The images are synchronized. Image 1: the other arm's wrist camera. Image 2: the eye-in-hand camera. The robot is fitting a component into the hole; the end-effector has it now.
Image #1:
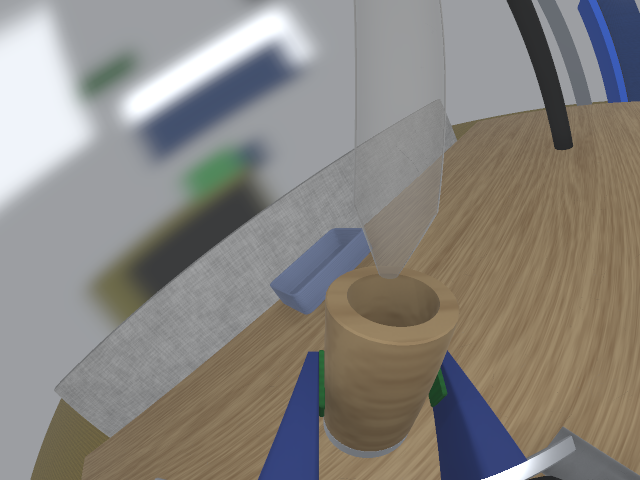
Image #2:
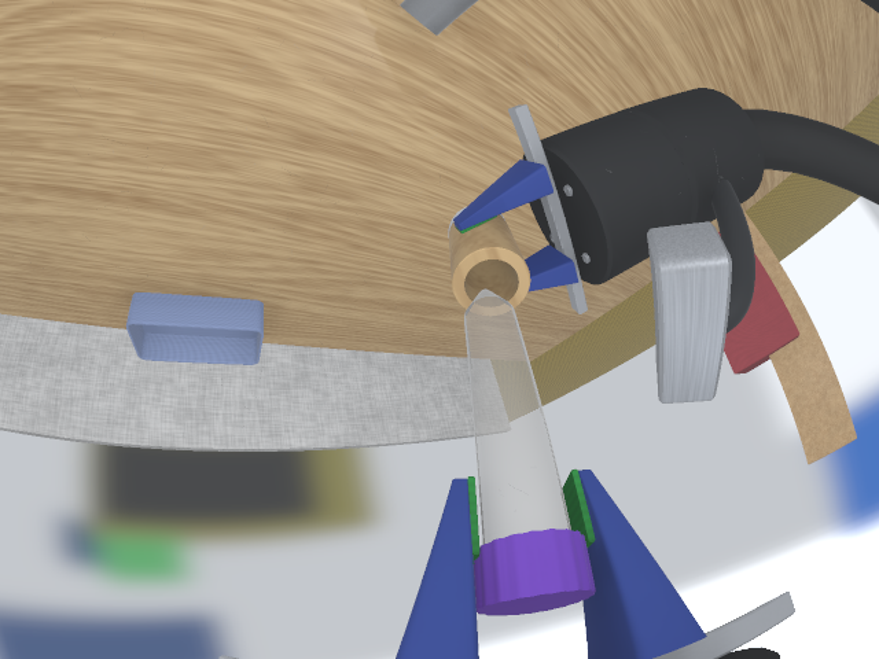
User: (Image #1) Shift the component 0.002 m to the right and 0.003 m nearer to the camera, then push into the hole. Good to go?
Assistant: Yes. It's already straight, so go ahead.
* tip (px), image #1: x=388, y=274
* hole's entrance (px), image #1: x=394, y=296
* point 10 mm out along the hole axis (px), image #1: x=399, y=256
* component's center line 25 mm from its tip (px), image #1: x=398, y=163
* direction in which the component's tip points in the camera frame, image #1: [0.00, 0.93, 0.37]
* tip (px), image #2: x=484, y=294
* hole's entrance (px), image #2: x=491, y=284
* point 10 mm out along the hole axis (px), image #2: x=495, y=297
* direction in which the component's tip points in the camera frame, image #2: [0.00, -0.60, 0.80]
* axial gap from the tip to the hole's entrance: 0.004 m
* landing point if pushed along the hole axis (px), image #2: x=483, y=289
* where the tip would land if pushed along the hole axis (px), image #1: x=386, y=287
